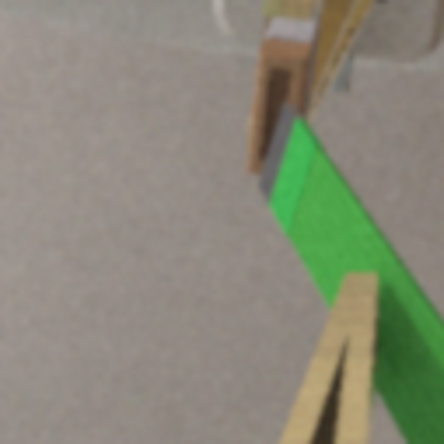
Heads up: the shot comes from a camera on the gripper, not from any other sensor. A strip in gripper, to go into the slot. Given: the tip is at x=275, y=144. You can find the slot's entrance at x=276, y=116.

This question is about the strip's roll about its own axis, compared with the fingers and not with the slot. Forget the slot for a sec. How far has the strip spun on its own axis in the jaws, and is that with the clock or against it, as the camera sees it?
19.2 degrees with the clock

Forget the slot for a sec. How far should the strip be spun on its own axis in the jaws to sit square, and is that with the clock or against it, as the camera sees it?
19.2 degrees against the clock

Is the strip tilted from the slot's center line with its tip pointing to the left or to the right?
left

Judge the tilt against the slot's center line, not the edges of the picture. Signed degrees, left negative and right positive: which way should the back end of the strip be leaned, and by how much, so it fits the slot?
-25.2°

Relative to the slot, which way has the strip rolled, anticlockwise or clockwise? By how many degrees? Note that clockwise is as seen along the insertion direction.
clockwise, 11.5°

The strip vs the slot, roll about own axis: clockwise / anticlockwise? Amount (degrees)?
clockwise, 11.5°
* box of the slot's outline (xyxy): [260, 68, 291, 164]
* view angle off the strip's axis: 33.6°

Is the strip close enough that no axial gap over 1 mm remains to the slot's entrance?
no
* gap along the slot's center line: 5.2 mm
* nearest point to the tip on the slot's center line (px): x=270, y=136
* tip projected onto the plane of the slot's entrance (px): x=281, y=124
